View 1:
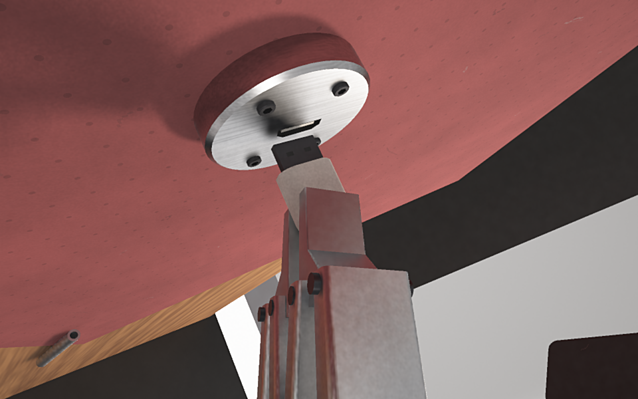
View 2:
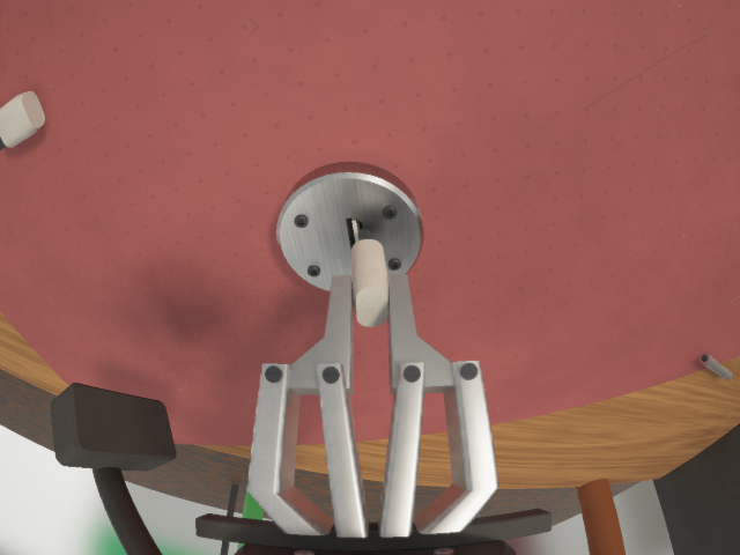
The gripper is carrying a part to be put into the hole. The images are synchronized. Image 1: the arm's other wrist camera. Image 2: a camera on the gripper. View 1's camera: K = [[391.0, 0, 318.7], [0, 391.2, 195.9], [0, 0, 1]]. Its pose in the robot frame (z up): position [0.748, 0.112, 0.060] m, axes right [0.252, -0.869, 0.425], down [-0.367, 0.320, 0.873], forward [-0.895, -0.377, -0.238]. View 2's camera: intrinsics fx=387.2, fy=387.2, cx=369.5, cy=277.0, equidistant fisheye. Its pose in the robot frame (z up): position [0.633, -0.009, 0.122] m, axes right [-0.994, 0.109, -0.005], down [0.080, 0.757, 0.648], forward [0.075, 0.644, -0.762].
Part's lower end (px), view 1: [291, 142]
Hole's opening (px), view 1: [298, 128]
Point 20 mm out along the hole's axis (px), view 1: [326, 185]
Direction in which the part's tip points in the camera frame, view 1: [-0.41, -0.90, 0.17]
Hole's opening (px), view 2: [356, 235]
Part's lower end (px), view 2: [366, 245]
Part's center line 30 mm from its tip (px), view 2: [371, 305]
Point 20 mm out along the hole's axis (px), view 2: [353, 272]
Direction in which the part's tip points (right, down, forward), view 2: [-0.06, -0.64, 0.77]
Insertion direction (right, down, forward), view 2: [0.00, -0.65, 0.76]
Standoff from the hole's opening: 2.2 mm
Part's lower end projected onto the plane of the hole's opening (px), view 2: [366, 241]
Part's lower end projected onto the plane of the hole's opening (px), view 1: [288, 136]
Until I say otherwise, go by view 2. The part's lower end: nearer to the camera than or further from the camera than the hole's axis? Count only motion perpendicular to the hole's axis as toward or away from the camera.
Further
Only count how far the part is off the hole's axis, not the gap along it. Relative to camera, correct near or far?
Near
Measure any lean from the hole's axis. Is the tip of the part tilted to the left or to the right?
The tip is tilted to the left.
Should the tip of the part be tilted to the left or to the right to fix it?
The tip should be tilted to the right.
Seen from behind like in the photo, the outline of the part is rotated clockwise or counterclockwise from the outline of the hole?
clockwise
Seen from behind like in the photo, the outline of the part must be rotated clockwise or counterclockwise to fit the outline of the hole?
counterclockwise
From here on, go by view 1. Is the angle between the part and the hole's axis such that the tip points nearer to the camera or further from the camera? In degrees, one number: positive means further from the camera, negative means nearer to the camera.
-4
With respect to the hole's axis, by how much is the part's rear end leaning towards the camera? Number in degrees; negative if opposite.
-4
